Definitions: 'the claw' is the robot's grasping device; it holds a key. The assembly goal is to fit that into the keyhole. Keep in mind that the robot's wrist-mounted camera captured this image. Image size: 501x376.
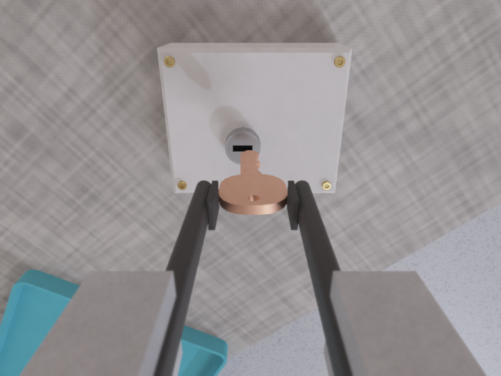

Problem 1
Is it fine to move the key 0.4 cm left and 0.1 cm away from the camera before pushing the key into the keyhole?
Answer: No. Swing the key's rear end 2° left, pivoting on its tip. Then make that move, and push it straight in.
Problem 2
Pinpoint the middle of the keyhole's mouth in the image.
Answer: [242, 148]
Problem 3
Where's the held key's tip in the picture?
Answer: [250, 153]
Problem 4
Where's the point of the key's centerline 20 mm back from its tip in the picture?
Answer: [251, 171]
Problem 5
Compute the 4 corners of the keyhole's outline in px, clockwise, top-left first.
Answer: [232, 145], [252, 145], [252, 151], [232, 151]
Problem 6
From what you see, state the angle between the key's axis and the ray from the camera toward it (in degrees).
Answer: 22
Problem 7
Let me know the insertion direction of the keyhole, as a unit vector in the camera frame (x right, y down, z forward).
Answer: [0.00, -0.45, 0.89]
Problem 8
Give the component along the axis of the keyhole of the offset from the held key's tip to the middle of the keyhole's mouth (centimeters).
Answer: 0.9
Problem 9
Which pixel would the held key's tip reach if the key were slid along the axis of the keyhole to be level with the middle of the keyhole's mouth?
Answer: [250, 145]
